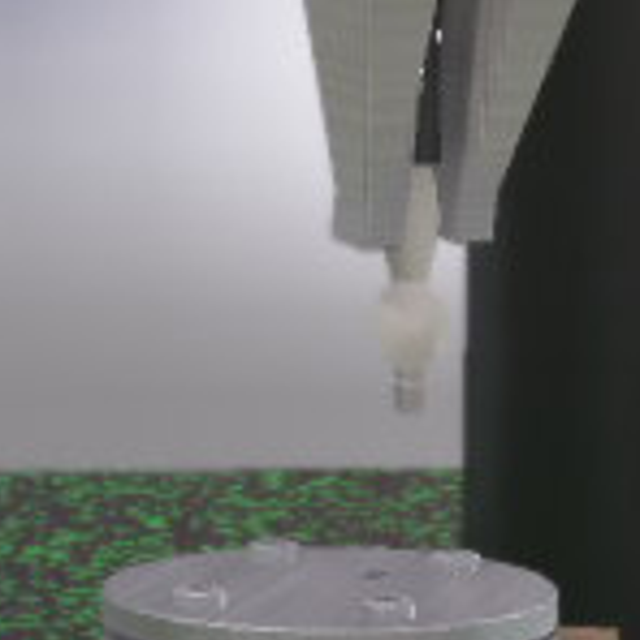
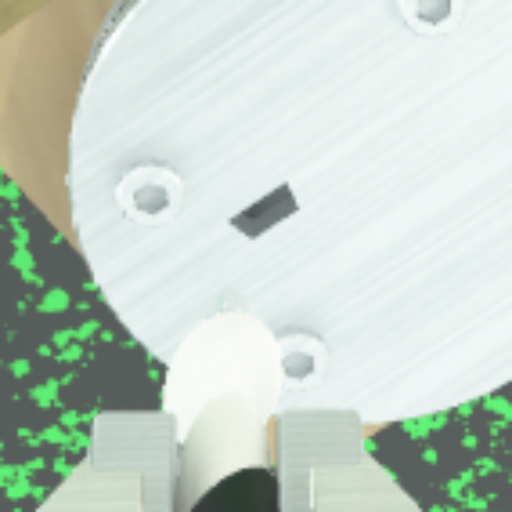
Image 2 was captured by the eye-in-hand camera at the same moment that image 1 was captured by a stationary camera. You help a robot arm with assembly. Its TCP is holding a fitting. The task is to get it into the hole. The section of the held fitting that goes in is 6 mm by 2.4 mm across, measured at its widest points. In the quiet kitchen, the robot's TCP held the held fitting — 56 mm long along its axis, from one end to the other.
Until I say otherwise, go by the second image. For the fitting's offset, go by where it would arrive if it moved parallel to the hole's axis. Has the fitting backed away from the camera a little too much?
No
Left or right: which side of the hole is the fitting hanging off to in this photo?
left
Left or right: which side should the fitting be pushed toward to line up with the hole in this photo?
right
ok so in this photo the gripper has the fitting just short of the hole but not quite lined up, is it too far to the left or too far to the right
too far to the left
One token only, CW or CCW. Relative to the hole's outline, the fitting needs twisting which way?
CW
